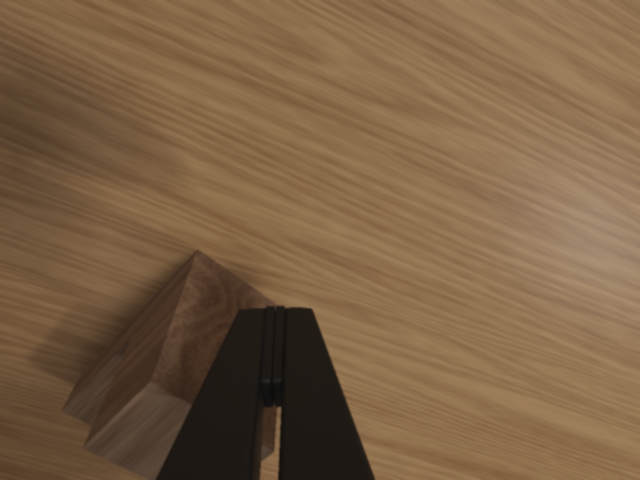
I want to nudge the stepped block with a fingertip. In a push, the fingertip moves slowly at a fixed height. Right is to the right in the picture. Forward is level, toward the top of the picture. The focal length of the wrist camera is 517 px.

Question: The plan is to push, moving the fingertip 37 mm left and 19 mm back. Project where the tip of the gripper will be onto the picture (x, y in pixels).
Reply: (147, 373)

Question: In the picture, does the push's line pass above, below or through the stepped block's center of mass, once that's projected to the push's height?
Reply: Above it

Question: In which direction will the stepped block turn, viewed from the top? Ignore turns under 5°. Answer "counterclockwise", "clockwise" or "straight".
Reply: counterclockwise
